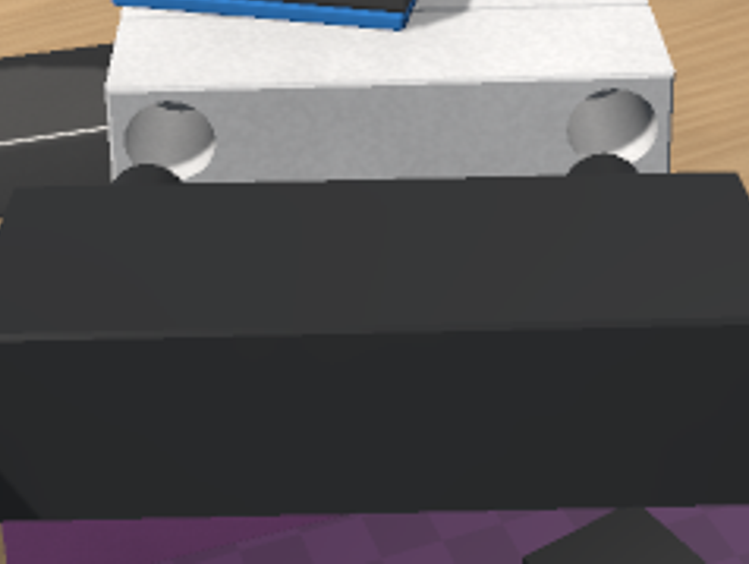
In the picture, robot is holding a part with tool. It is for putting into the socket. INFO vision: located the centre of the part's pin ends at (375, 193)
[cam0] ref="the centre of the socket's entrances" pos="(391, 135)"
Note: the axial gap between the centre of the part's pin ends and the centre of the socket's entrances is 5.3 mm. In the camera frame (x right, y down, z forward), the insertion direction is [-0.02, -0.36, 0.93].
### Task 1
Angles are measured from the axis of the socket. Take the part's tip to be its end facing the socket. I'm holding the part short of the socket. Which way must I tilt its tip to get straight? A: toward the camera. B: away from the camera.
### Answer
A

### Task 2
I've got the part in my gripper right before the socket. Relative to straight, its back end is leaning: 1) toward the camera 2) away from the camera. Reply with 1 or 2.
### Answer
1

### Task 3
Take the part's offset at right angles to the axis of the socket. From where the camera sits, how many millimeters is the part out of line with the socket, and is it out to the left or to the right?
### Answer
1.9 mm, to the left

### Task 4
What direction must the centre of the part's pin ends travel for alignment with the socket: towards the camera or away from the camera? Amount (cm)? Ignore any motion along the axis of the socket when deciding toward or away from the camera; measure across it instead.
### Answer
0.30 cm towards

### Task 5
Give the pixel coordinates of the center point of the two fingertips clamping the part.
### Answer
(380, 297)

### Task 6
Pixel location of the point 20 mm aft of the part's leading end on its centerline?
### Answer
(379, 299)

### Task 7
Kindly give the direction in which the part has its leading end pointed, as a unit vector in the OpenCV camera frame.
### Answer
[-0.01, -0.23, 0.97]

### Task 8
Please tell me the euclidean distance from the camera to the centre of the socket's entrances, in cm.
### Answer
17.4 cm

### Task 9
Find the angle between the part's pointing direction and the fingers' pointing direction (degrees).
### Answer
7.9

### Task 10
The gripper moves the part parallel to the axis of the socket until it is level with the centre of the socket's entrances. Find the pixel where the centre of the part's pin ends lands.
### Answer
(373, 162)

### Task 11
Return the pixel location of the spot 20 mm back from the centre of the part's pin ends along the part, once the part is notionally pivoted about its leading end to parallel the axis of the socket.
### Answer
(382, 328)
